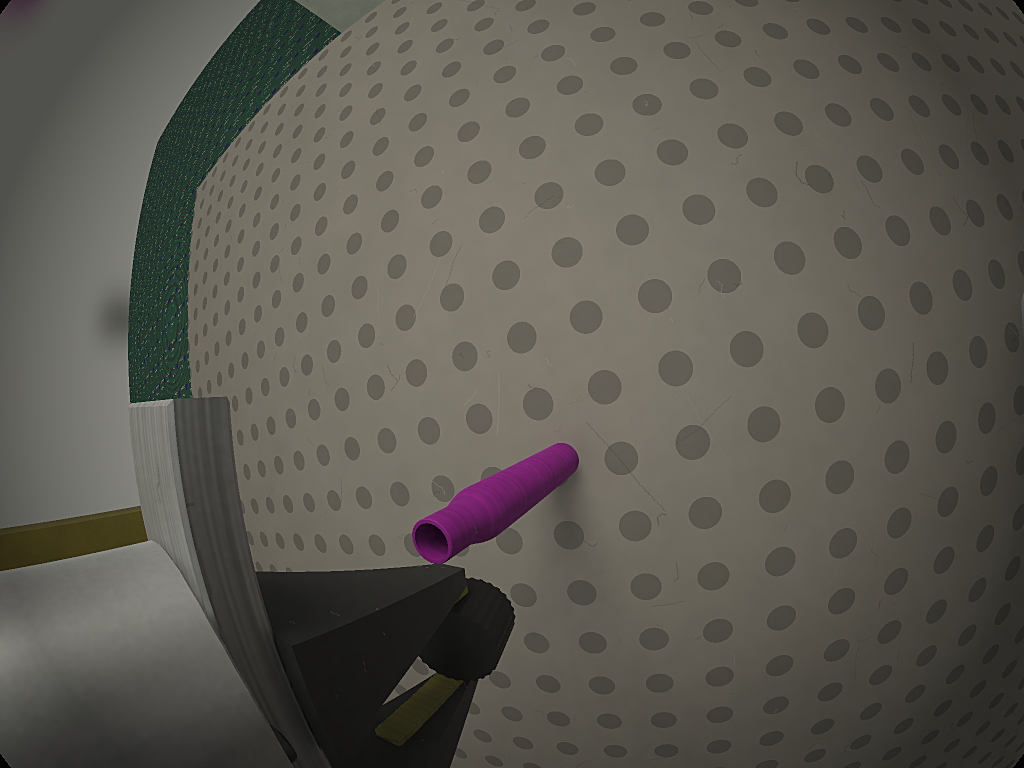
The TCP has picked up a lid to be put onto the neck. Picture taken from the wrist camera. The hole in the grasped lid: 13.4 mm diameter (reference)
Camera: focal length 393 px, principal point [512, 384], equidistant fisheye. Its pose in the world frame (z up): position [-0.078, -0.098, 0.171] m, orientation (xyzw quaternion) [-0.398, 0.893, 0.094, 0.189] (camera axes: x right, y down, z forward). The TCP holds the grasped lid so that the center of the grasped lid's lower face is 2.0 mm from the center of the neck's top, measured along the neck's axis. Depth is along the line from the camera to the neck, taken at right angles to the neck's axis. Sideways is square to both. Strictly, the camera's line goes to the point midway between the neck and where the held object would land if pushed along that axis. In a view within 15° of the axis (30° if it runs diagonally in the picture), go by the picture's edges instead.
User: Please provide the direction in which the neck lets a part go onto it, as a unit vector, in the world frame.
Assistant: [0.00, 0.00, -1.00]
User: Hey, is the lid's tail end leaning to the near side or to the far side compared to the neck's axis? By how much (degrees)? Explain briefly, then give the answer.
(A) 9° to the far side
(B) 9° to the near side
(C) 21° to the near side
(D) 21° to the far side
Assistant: Leading end at [475, 612]
10 mm back along its center line: [460, 635]
If it were straight, that would be at [451, 634]
The difference has a component of 4.8 px to the near side
At about 3.12 px/mm, that's 4.8 / 3.12 = 1.5 mm
Its tail end leans asin(1.5 / 10) = 9° that way, so its leading end points to the far side
Answer: B
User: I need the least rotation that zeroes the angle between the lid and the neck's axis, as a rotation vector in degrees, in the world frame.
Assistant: [-9, 7, 0]
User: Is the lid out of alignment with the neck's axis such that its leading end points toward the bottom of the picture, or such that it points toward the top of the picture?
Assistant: Up
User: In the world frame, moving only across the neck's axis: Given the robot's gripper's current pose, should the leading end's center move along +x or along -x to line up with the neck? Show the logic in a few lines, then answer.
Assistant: Move toward the bottom of the picture ≈ -19.3 mm, along [-1.00, -0.05, 0.00]
Move to the far side ≈ -1.6 mm, along [-0.05, 1.00, 0.00]
x: -19.3 × -1.0 + -1.6 × -0.05 = 19.4 mm
Answer: +x
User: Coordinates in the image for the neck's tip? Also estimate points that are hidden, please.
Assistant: [431, 542]
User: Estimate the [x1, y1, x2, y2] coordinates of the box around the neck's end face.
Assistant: [411, 519, 451, 564]
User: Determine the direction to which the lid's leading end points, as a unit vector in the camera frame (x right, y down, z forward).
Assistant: [0.22, 0.00, 0.98]
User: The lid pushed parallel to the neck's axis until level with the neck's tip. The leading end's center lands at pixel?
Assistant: [479, 608]
